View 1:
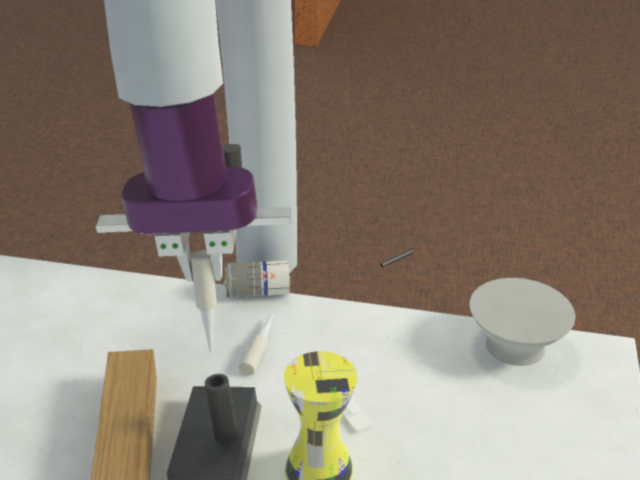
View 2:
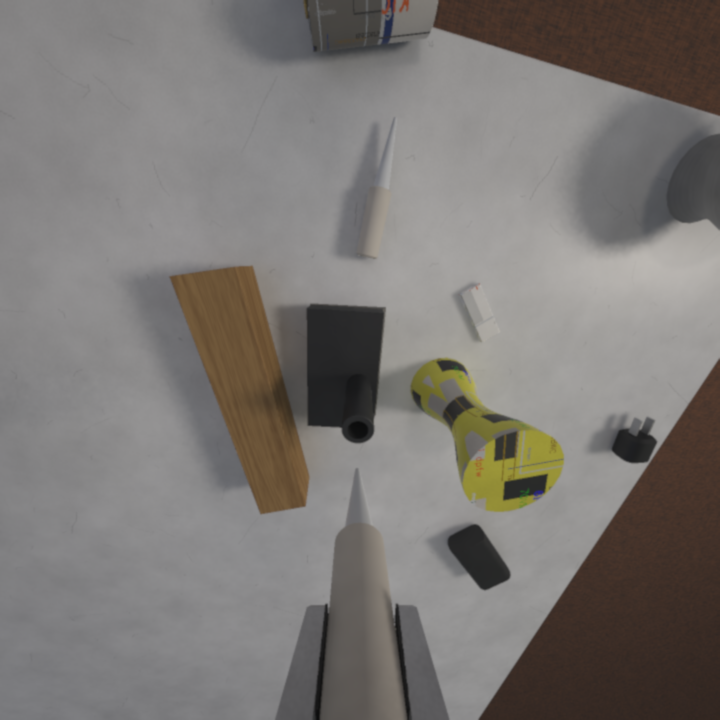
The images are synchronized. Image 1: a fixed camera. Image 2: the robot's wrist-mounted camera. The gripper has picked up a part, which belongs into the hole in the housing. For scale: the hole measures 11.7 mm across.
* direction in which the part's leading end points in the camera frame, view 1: [0.04, 0.92, 0.40]
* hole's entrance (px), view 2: [357, 430]
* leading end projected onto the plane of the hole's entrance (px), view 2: [357, 430]
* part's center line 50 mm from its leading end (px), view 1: [204, 289]
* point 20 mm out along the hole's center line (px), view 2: [357, 455]
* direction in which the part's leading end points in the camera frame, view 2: [-0.02, -0.17, 0.99]
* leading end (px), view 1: [211, 351]
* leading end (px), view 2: [357, 469]
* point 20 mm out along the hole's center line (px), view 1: [212, 361]
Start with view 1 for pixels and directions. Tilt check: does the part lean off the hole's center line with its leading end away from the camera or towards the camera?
towards
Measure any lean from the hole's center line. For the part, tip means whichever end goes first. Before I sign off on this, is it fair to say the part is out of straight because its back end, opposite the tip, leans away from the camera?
Yes
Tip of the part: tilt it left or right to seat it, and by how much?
Right by 4.0°
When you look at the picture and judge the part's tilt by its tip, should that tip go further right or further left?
The tip should go further right.
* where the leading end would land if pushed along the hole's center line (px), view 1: [216, 381]
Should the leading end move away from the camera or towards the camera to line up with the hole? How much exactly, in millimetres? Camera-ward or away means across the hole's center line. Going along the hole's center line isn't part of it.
0.0 mm
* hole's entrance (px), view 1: [216, 381]
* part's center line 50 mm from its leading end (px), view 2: [360, 586]
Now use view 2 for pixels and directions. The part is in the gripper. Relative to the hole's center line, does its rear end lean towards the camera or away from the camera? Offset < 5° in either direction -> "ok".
towards
